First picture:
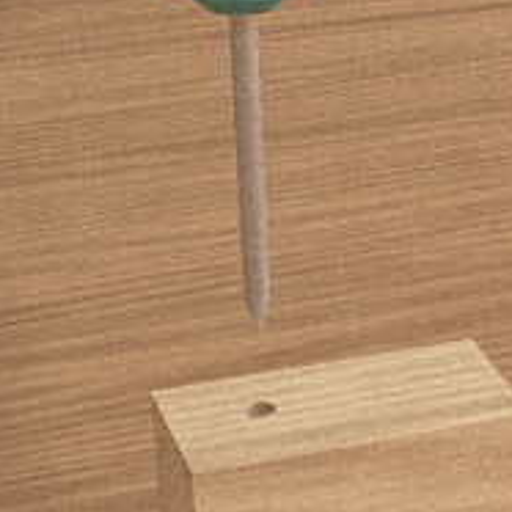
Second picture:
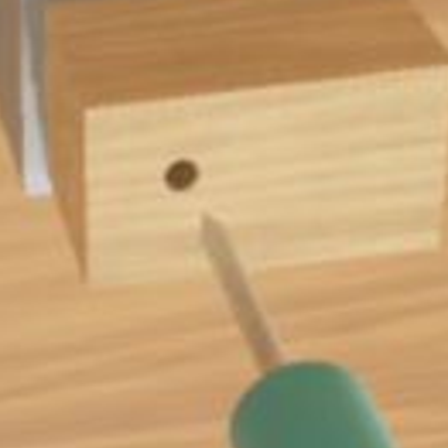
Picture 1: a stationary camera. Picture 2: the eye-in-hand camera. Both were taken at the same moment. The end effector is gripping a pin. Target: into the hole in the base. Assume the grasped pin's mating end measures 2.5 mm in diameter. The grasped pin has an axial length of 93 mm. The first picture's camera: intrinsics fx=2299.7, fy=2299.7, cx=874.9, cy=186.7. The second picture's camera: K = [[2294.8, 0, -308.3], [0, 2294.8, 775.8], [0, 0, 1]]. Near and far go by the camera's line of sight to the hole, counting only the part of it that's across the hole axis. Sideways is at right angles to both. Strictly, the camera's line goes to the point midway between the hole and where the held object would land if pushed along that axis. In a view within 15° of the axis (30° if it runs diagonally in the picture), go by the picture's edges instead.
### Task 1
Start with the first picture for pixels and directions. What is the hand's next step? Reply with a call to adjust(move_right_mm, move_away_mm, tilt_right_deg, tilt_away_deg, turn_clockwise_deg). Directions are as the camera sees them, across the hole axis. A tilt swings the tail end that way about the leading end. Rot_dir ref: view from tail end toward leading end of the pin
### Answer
adjust(-0.4, -0.1, 0, 0, 0)
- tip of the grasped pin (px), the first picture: (258, 331)
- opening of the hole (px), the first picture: (258, 409)
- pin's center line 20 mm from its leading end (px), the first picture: (249, 142)
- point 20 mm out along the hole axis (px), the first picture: (249, 225)
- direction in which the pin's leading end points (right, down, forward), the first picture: [-0.05, 0.93, 0.37]
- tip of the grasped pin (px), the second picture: (204, 215)
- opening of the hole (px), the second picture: (181, 175)
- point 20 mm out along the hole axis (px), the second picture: (227, 277)
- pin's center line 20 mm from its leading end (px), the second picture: (253, 323)
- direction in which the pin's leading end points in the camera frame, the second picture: [-0.04, -0.64, 0.77]
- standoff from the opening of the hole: 8 mm
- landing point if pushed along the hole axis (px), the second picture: (185, 174)
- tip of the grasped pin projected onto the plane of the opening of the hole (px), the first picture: (262, 408)
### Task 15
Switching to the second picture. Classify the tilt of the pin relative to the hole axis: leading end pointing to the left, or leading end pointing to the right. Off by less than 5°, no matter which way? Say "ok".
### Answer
ok
